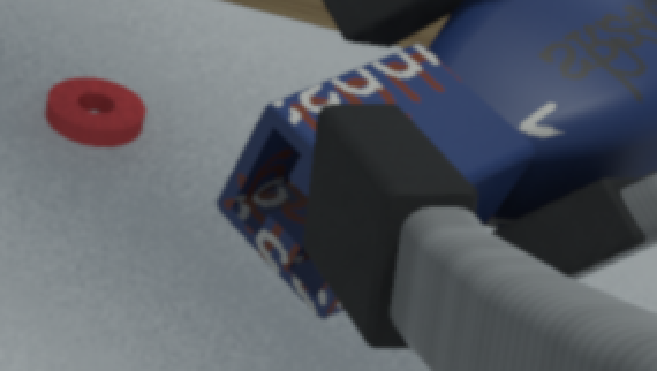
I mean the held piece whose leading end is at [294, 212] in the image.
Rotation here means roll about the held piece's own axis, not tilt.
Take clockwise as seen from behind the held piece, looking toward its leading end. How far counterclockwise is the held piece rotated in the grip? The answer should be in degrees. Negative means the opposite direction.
-18.5
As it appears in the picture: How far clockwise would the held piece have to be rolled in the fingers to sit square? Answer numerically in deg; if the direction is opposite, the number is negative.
18.5
